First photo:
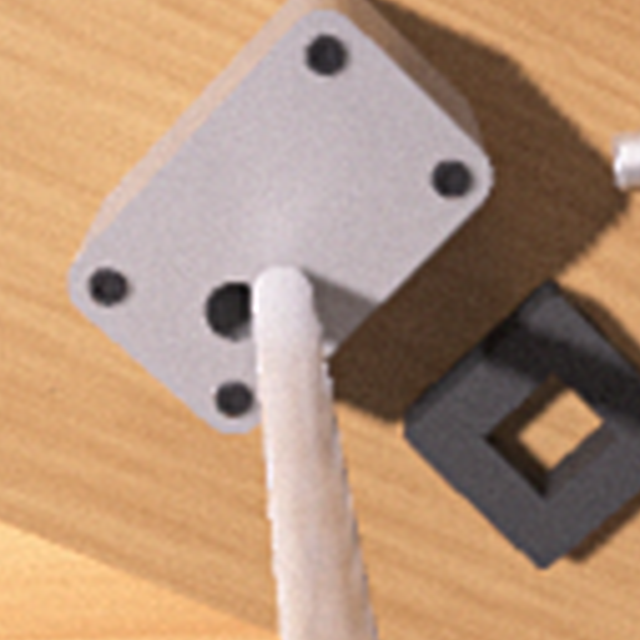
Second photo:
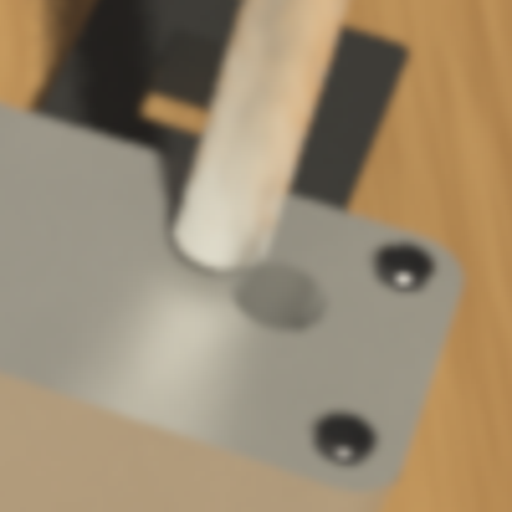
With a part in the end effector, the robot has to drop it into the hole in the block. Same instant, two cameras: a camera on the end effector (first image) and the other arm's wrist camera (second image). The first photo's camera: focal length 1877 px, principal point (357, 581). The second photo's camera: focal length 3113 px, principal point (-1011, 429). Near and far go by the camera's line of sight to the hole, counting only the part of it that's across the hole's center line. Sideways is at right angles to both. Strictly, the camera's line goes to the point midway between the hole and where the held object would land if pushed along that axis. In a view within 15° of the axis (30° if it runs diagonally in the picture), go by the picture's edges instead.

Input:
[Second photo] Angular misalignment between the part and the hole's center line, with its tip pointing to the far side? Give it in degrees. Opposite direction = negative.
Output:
-2.7
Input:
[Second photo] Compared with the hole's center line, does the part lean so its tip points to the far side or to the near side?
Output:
near side
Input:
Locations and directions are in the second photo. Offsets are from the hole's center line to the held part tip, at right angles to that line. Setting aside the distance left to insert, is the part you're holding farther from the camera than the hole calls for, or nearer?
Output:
Farther
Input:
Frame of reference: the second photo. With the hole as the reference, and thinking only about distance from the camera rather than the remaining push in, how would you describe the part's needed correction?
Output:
Closer to the camera
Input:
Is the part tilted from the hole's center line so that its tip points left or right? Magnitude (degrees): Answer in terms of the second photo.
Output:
right, 2.8 deg
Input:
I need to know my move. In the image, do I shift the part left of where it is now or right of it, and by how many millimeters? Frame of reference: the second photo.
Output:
Right of it, 6.7 mm
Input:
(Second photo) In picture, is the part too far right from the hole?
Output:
No
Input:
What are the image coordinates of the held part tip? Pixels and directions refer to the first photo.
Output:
(282, 296)
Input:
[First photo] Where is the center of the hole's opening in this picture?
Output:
(235, 311)
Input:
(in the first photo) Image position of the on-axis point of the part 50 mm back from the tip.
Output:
(299, 419)
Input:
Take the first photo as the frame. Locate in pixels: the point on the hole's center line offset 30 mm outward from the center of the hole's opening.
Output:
(223, 381)
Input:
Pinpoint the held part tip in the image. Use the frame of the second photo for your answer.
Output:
(221, 238)
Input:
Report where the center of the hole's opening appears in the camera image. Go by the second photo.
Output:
(278, 296)
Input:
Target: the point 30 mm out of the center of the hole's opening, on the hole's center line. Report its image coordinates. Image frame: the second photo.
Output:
(373, 68)
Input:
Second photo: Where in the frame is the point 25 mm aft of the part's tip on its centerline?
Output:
(284, 36)
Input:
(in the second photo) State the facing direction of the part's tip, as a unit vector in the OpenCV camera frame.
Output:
[0.06, 0.68, 0.73]
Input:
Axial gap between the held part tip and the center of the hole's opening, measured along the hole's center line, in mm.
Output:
2.1 mm
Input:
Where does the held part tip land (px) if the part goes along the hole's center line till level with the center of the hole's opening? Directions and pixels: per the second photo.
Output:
(215, 253)
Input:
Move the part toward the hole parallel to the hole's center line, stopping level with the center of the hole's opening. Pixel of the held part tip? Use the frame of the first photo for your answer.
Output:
(282, 291)
